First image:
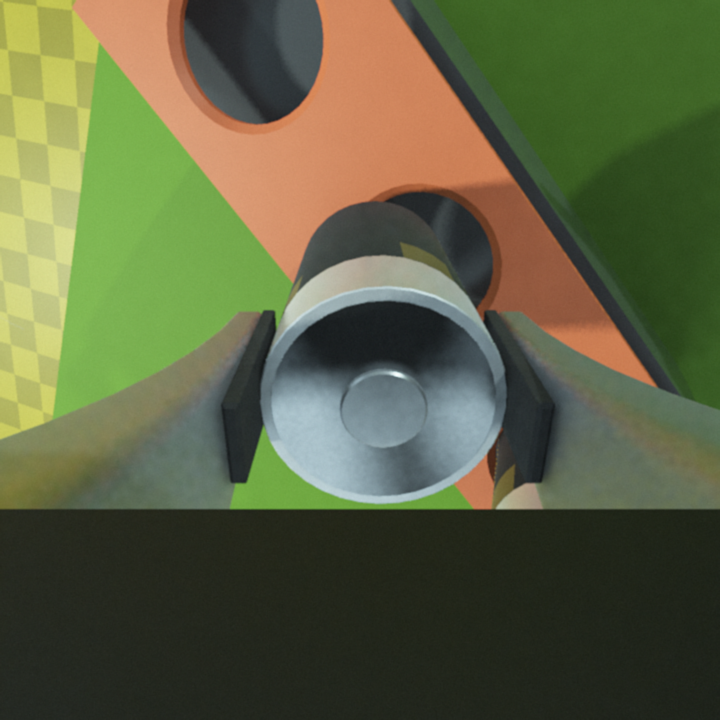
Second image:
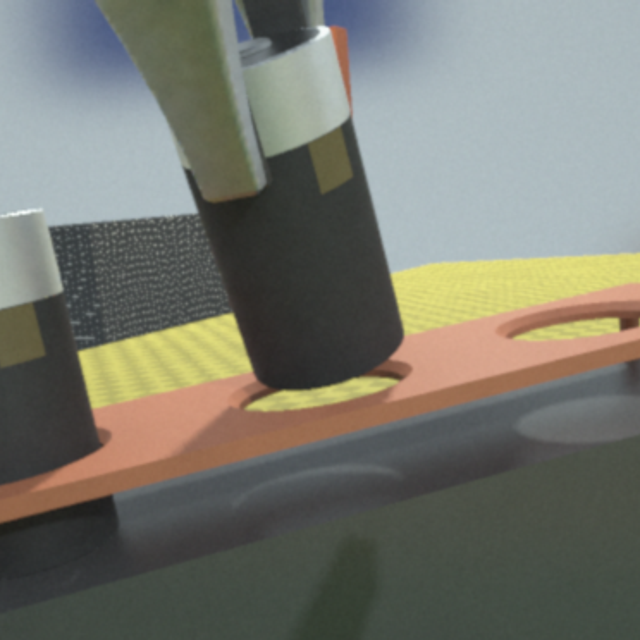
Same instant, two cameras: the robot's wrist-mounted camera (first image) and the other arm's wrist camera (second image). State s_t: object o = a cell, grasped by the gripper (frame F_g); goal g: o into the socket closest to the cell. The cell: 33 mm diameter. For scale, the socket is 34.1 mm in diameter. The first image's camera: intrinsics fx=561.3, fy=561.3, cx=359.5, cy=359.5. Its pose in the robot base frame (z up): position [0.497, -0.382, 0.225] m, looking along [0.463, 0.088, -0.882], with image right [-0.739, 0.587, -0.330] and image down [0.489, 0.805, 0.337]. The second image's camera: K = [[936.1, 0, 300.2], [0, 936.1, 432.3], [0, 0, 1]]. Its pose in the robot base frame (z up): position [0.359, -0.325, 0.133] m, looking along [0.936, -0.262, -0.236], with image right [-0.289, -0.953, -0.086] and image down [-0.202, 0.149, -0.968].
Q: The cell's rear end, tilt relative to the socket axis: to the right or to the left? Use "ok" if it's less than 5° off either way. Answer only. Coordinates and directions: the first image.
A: Right
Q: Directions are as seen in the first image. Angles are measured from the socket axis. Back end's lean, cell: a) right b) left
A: a
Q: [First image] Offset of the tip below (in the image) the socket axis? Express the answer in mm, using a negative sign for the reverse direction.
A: 0.8
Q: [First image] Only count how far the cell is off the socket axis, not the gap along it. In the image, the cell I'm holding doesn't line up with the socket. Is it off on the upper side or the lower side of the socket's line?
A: lower
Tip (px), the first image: x=373, y=273
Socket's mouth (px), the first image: x=417, y=268
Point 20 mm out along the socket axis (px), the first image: x=399, y=295
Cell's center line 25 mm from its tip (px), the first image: x=376, y=311
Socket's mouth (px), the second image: x=319, y=383
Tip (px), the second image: x=328, y=351
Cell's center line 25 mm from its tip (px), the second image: x=295, y=241
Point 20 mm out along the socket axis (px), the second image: x=302, y=285
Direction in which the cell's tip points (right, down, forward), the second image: [0.27, 0.83, 0.49]
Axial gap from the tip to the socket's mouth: 4.4 mm
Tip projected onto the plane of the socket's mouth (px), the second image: x=332, y=371
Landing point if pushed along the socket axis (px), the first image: x=378, y=268
